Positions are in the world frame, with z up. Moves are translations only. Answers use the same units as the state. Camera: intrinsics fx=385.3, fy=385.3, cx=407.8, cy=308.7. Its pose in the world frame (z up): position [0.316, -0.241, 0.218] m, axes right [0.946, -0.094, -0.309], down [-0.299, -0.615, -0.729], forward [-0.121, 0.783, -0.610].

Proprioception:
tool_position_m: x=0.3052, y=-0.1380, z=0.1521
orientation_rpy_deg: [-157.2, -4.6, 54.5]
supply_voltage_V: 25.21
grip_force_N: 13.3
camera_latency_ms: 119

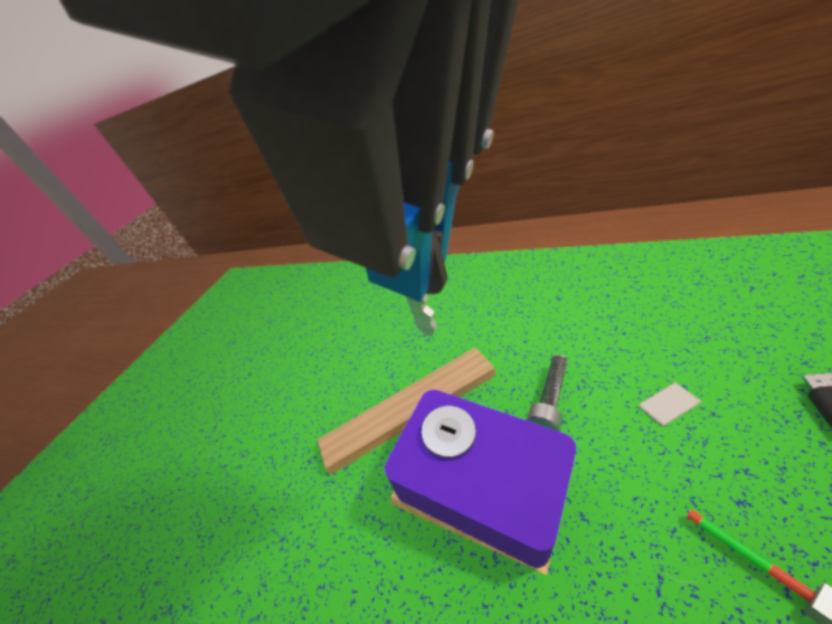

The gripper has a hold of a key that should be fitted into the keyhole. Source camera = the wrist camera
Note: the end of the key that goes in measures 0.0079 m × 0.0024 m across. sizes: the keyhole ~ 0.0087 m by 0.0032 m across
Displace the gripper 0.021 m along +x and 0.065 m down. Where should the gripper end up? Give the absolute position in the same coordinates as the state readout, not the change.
x=0.3262, y=-0.1380, z=0.0871
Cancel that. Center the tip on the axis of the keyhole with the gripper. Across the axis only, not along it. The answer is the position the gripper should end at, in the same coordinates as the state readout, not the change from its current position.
x=0.3050, y=-0.1378, z=0.1521
